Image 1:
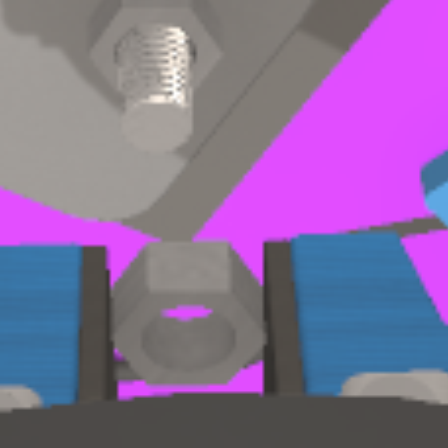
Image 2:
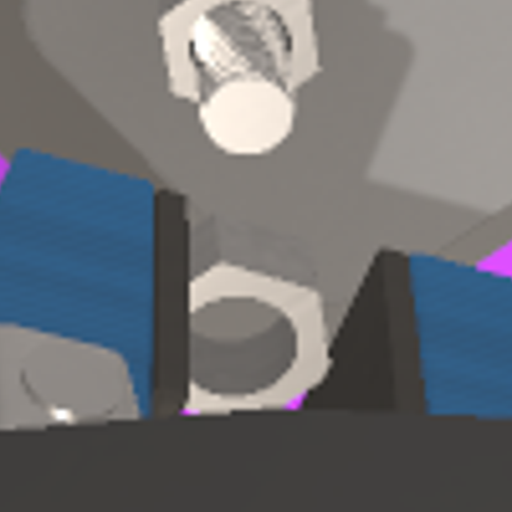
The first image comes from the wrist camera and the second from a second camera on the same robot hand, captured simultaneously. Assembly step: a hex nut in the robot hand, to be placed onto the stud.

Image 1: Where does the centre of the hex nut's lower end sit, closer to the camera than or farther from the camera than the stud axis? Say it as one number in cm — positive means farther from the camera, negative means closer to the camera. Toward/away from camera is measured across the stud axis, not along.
-0.10
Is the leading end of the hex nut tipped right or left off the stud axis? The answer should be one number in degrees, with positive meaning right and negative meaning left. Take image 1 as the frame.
0.0
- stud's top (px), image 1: x=156, y=126
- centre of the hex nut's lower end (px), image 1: x=186, y=286
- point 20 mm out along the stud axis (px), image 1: x=160, y=314
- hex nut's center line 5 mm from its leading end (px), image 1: x=188, y=338
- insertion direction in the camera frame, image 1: [-0.04, -0.73, 0.68]
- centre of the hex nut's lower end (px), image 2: x=230, y=292
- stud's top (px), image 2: x=248, y=116
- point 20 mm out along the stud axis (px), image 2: x=271, y=305
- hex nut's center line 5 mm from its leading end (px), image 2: x=235, y=345
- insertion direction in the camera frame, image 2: [-0.07, -0.58, 0.81]
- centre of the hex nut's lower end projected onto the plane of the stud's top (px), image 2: x=213, y=121
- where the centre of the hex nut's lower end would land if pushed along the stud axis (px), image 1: x=180, y=116
